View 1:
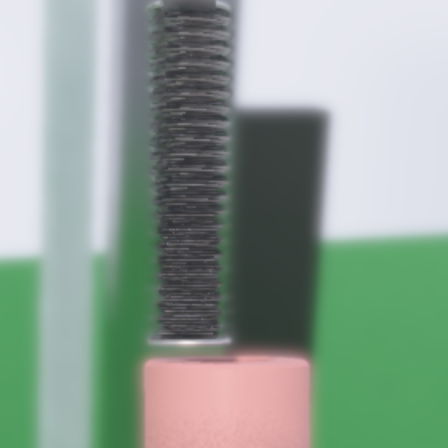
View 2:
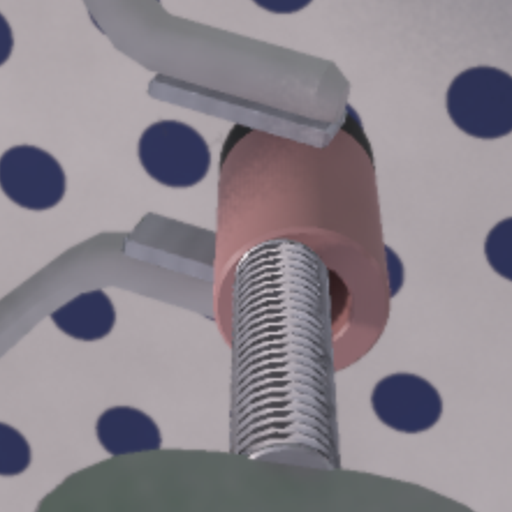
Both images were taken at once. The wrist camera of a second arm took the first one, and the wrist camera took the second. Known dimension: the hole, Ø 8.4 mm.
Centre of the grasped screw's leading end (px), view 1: [189, 344]
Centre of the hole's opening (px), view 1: [227, 359]
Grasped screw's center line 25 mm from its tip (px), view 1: [189, 59]
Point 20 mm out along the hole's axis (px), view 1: [227, 136]
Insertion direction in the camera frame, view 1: [0.00, 1.00, 0.04]
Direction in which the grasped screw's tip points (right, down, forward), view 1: [0.00, 1.00, 0.04]
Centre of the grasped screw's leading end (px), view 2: [281, 277]
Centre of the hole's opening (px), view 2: [302, 306]
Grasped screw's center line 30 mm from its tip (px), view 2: [285, 496]
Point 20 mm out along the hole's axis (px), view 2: [307, 443]
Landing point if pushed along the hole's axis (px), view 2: [280, 269]
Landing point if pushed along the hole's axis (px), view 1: [189, 361]
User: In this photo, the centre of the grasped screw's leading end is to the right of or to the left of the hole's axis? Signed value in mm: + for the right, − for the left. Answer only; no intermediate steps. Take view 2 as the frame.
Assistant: -1.7
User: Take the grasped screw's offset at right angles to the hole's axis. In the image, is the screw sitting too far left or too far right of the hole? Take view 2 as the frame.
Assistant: Left
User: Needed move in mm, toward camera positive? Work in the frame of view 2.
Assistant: -3.8 mm
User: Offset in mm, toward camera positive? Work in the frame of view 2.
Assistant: 3.8 mm
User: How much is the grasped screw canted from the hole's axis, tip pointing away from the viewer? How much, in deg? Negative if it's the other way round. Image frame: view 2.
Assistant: 0
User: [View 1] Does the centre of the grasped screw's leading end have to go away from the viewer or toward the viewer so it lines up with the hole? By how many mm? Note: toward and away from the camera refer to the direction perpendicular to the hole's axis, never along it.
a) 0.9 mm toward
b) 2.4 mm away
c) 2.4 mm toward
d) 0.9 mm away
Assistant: b
